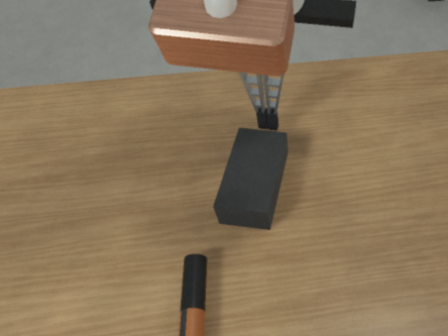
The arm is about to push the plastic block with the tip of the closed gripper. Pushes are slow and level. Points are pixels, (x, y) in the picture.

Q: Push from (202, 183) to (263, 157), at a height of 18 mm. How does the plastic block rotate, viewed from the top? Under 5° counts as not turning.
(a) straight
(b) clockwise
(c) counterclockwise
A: b
